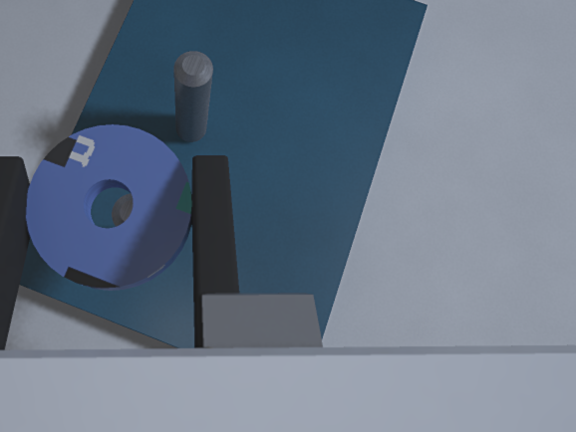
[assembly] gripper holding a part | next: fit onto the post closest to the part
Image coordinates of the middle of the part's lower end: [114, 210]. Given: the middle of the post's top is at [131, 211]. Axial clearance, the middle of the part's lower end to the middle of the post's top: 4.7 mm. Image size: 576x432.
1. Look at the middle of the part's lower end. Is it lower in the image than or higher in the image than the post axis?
lower
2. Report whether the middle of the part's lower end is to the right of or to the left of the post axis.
left
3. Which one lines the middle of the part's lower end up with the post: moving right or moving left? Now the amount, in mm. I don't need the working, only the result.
right, 3 mm
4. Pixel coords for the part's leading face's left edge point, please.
[36, 211]
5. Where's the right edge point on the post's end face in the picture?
[143, 211]
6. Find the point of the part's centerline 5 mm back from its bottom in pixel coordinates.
[110, 205]
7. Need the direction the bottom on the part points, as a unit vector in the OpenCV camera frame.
[0.04, 0.25, 0.97]
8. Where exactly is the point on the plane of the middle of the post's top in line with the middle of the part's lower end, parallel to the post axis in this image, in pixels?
[116, 215]
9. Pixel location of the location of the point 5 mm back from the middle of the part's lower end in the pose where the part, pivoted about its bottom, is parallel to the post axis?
[111, 205]
